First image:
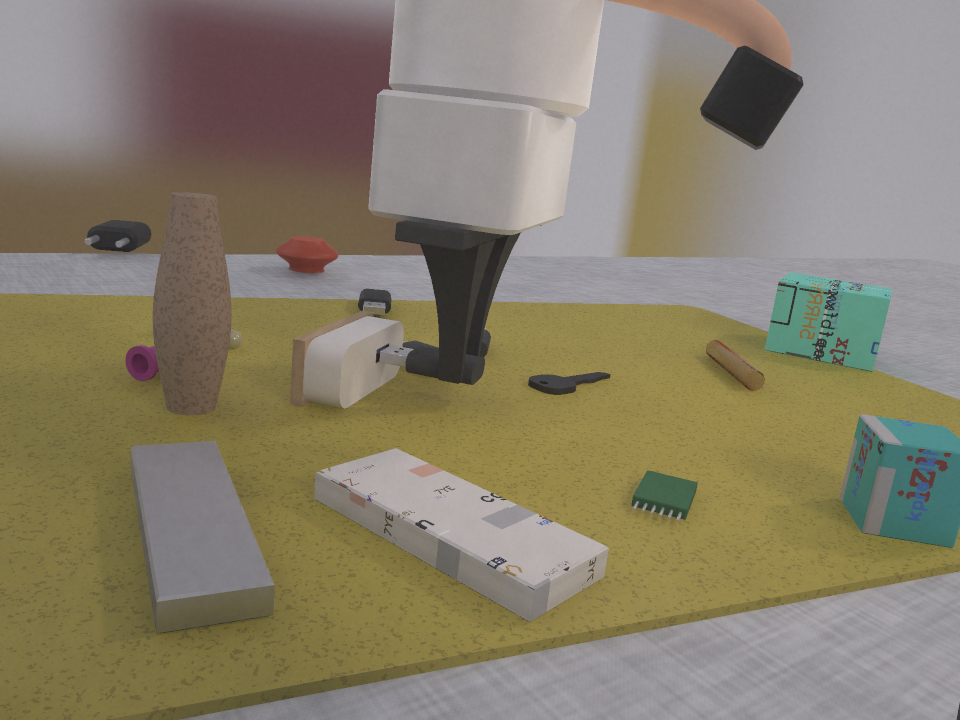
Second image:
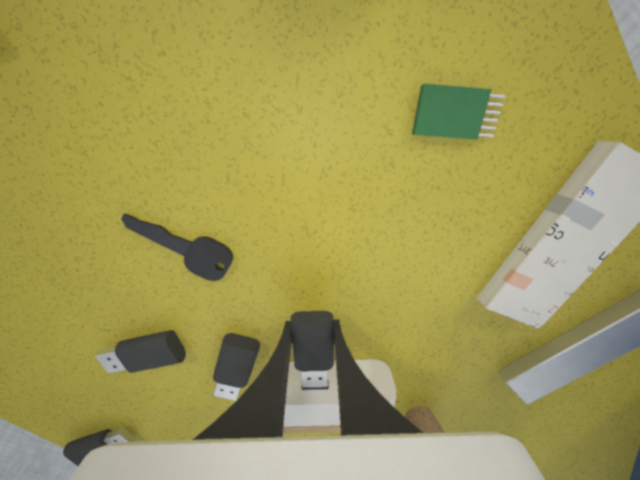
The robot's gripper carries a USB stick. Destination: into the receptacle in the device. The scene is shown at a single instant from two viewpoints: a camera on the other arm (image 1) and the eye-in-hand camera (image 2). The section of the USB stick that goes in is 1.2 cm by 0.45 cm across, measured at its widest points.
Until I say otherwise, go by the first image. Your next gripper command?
It's lined up and straight, so push it straight in.
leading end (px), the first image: [385, 353]
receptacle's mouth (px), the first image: [382, 353]
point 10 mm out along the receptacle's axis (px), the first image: [405, 357]
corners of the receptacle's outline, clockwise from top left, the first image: [376, 350], [389, 343], [388, 355], [375, 362]
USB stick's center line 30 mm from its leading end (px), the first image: [456, 366]
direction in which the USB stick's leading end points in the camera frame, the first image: [-0.95, -0.18, 0.24]
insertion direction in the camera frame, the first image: [-0.95, -0.17, 0.25]
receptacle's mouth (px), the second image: [315, 384]
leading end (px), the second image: [315, 383]
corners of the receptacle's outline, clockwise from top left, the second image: [302, 380], [328, 379], [328, 388], [301, 389]
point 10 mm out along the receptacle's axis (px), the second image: [314, 369]
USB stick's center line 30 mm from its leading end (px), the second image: [312, 333]
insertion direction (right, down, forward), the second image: [0.03, 0.92, 0.40]
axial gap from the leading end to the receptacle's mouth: 1.1 mm
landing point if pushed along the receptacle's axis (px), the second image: [315, 384]
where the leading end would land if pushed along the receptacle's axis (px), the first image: [382, 352]
